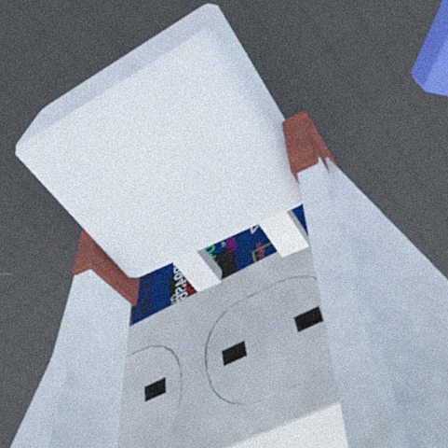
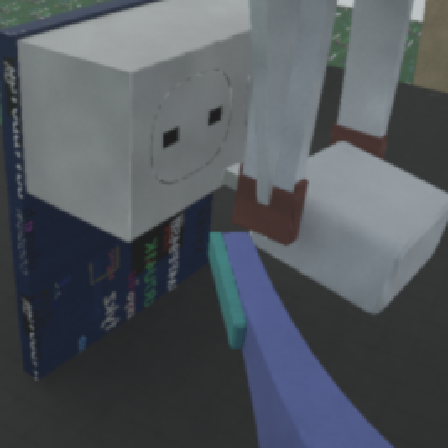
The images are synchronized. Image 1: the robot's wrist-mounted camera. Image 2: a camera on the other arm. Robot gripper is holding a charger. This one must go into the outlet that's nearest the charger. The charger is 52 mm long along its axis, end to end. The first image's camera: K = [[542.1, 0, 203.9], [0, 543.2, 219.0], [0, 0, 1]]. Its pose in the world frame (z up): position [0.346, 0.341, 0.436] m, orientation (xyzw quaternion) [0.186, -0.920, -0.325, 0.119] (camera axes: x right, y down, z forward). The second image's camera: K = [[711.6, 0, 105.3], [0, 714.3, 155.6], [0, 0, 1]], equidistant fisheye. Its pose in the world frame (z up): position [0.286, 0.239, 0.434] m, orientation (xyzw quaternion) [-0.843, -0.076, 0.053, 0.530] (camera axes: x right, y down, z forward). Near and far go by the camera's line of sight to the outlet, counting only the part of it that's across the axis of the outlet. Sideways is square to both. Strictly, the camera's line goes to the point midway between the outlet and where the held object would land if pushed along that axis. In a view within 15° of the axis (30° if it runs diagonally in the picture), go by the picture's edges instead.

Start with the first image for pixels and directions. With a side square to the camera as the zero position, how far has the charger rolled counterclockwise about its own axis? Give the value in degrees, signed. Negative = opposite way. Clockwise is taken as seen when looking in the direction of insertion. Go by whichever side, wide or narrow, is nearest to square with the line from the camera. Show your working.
Across its tip, its midline runs from (199, 287) to (308, 241)
Square to the camera, that would run from (202, 302) to (302, 228)
So it's rolled about 24° clockwise
=> -24

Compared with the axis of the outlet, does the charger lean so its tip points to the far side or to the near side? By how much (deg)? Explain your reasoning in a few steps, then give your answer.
Tip at (252, 265)
50 mm back along its center line: (117, 84)
If it were straight, that would be at (112, 102)
The difference has a component of 13.3 px to the far side
At about 2.01 px/mm, that's 13.3 / 2.01 = 6.6 mm
Its back end leans asin(6.6 / 50) = 8° that way, so its tip points to the near side
=> near side, 8°

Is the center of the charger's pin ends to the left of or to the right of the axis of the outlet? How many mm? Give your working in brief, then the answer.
Tip at (252, 265), outlet at (270, 336)
Gap along the axis ≈ 25.8 mm
Pushed straight in, it lands at (300, 322)
Its miss has a component of 31.9 px right
Scale that way ≈ 3.9 px/mm
Offset = 31.9 / 3.9 = 8.2 mm
=> right, 8.2 mm

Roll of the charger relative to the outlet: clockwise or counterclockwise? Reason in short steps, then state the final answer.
Across its tip, its midline runs from (199, 287) to (308, 241)
Matched to the outlet, that would run from (199, 291) to (308, 237)
So it's rolled about 6° clockwise
=> clockwise

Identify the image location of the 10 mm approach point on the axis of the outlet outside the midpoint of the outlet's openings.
(251, 316)

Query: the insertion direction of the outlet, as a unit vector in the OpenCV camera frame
[0.53, 0.61, 0.58]

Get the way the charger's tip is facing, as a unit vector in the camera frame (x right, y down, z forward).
[0.54, 0.70, 0.47]

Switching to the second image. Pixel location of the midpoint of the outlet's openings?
(193, 126)

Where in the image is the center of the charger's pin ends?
(250, 162)

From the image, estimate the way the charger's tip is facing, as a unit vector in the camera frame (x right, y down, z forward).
[-0.72, -0.42, 0.56]

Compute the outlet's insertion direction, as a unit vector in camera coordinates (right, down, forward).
[-0.73, -0.29, 0.62]

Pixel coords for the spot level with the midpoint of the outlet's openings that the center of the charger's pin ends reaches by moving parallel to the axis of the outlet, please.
(175, 135)

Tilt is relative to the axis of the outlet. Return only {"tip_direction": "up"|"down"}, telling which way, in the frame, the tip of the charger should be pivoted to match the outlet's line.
{"tip_direction": "down"}
